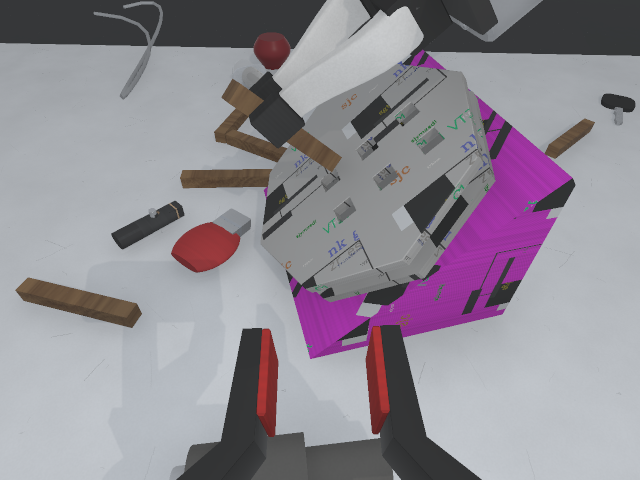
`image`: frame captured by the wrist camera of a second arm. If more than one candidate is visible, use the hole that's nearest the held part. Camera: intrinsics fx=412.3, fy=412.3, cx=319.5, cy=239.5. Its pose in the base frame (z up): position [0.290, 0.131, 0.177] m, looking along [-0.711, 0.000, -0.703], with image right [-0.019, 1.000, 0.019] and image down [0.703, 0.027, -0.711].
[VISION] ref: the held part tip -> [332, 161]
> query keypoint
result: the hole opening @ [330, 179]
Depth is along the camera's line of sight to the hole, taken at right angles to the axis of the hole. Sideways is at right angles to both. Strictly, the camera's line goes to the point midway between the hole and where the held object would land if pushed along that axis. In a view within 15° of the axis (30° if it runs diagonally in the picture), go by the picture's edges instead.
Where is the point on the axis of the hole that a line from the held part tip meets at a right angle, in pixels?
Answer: [323, 174]

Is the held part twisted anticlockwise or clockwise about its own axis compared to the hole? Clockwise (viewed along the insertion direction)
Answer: Anticlockwise

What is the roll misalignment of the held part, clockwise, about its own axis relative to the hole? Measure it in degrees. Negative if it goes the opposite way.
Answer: -17

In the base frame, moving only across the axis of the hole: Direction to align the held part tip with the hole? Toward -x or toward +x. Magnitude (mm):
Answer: +x, 4.5 mm

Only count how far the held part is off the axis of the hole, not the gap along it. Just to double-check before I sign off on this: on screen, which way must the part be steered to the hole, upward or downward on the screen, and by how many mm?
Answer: Downward, 7.7 mm

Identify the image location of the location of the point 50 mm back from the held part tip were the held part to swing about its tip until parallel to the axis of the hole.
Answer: [261, 97]

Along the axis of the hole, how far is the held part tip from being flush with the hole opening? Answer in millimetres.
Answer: 5.4 mm

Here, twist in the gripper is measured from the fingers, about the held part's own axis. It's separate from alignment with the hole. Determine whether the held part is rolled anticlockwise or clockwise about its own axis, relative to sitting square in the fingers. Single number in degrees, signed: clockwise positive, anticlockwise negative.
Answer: -17

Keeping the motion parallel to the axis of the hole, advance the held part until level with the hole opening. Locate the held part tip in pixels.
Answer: [338, 167]

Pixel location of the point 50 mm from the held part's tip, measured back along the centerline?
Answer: [256, 108]

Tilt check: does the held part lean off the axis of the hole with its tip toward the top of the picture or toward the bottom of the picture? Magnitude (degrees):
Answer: Up, 6 degrees

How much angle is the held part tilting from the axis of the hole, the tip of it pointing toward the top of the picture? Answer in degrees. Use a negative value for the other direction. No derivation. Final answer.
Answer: 6

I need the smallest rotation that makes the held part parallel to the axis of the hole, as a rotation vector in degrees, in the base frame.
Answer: [-4, -4, -3]

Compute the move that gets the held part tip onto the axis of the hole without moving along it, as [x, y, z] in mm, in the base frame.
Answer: [4.5, -4.3, -4.7]

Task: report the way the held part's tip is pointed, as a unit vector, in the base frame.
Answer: [-0.27, 0.67, -0.69]
